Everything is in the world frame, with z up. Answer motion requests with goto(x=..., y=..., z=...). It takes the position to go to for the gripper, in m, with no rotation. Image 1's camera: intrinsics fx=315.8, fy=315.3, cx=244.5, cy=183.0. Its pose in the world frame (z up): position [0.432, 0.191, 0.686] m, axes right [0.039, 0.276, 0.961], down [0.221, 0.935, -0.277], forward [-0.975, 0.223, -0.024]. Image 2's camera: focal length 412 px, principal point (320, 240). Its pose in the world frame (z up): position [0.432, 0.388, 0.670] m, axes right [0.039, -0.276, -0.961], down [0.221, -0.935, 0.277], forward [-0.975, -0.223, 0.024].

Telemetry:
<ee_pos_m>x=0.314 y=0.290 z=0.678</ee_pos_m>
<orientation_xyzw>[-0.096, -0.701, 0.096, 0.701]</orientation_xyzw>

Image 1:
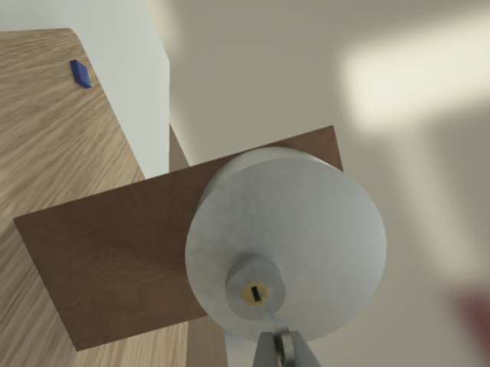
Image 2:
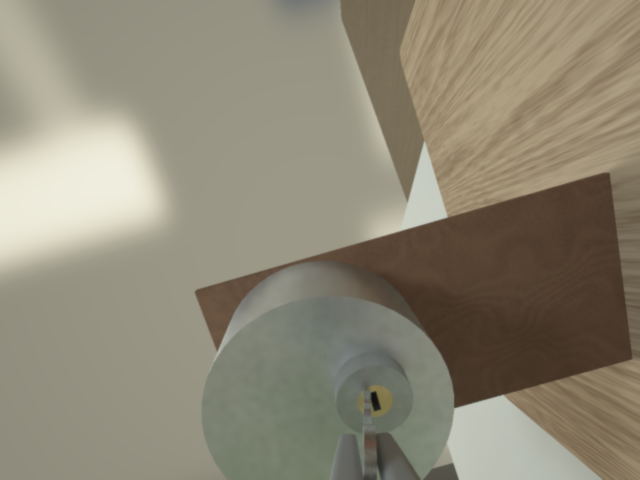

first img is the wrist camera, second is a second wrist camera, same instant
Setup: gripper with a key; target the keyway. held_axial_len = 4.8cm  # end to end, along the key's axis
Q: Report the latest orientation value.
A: [-0.096, -0.701, 0.096, 0.701]
